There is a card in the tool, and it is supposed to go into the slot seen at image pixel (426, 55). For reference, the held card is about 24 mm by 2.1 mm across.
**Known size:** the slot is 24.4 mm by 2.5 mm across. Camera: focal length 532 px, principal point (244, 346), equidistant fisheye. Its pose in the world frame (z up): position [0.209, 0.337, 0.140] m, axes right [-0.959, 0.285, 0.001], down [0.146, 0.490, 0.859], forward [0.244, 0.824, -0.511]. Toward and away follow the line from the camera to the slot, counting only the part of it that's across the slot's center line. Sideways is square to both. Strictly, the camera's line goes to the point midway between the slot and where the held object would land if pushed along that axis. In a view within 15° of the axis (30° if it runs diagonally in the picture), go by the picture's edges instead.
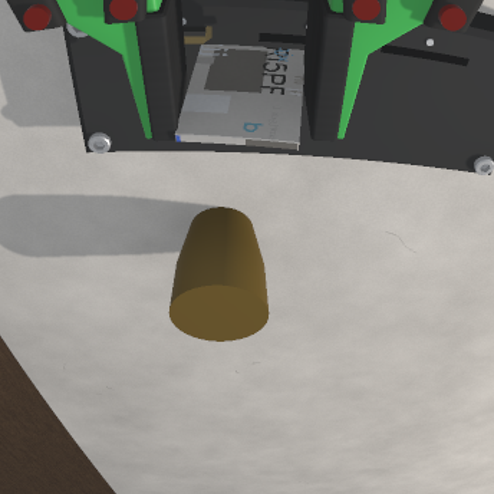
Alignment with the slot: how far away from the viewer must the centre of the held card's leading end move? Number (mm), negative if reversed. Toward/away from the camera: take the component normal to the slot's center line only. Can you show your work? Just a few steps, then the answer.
Leading end at (253, 49), slot at (426, 55)
Gap along the axis ≈ 9.9 mm
Pushed straight in, it lands at (252, 31)
Its miss has a component of 68.4 px toward the viewer
Scale that way ≈ 3.41 px/mm
Offset = 68.4 / 3.41 = 20.1 mm
So: 20.1
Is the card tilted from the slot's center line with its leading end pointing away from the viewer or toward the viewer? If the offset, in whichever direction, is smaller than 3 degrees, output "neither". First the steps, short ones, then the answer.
Leading end at (253, 49)
30 mm back along its center line: (237, 134)
If it were straight, that would be at (255, 120)
The difference has a component of 9.4 px away from the viewer
At about 4.29 px/mm, that's 9.4 / 4.29 = 2.2 mm
Its back end leans asin(2.2 / 30) = 4° that way, so its leading end points toward the viewer
So: toward
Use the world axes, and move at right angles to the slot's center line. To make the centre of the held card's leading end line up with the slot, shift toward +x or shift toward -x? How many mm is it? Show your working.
Move to the right ≈ 40.3 mm, along [-1.00, -0.10, 0.00]
Move away from the viewer ≈ 20.1 mm, along [-0.10, 1.00, 0.00]
x: 40.3 × -1.0 + 20.1 × -0.1 = -42.3 mm
So: -x, 42.3 mm
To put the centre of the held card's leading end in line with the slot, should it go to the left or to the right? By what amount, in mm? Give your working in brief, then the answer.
Leading end at (253, 49), slot at (426, 55)
Gap along the axis ≈ 9.9 mm
Pushed straight in, it lands at (252, 31)
Its miss has a component of 158.5 px to the left
Scale that way ≈ 3.94 px/mm
Offset = 158.5 / 3.94 = 40.2 mm
So: right, 40.2 mm
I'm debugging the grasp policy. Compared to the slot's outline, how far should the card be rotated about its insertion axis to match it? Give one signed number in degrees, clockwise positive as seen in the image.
3°
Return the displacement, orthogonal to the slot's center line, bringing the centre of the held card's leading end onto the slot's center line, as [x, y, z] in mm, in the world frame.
[-42.0, 16.1, 0.0]
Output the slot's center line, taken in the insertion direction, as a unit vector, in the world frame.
[0.00, 0.00, -1.00]
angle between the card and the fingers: 96 degrees
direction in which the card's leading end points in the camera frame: [0.11, -0.91, 0.40]
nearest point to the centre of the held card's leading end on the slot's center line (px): (436, 73)
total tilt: 10 degrees
